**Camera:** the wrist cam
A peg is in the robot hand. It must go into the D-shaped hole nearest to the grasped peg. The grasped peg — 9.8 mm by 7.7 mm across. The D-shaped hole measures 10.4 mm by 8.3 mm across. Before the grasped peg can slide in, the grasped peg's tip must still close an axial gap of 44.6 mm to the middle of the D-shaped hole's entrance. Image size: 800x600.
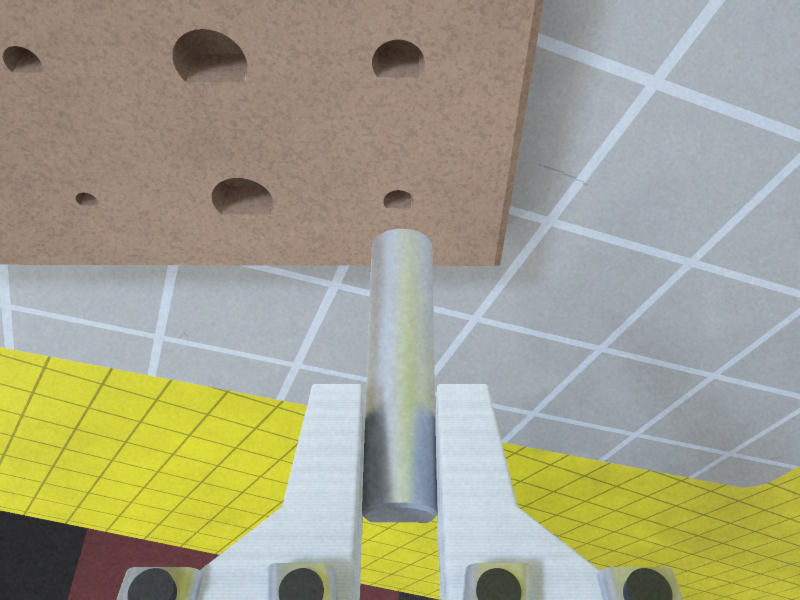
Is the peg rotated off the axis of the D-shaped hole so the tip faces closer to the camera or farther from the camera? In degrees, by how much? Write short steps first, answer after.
Tip at [402, 245]
30 mm back along its center line: [400, 417]
If it were straight, that would be at [401, 407]
The difference has a component of 11.7 px farther from the camera
At about 3.66 px/mm, that's 11.7 / 3.66 = 3.2 mm
Its tail end leans asin(3.2 / 30) = 6° that way, so its tip points closer to the camera
Answer: closer, 6°

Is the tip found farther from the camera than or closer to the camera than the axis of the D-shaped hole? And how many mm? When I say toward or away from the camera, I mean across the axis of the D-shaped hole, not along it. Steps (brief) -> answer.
Tip at [402, 245], D-shaped hole at [398, 63]
Gap along the axis ≈ 44.6 mm
Pushed straight in, it lands at [402, 83]
Its miss has a component of 19.7 px farther from the camera
Scale that way ≈ 4.4 px/mm
Offset = 19.7 / 4.4 = 4.5 mm
Answer: farther, 4.5 mm

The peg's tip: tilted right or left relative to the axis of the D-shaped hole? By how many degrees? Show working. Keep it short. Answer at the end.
Tip at [402, 245]
30 mm back along its center line: [400, 417]
If it were straight, that would be at [401, 407]
The difference has a component of 1.0 px left
At about 7.27 px/mm, that's 1.0 / 7.27 = 0.1 mm
Its tail end leans asin(0.1 / 30) = 0° that way
Answer: 0°
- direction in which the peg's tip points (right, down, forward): [0.01, -0.84, 0.54]
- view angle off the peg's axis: 53°
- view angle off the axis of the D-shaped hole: 33°
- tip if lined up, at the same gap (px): [396, 225]
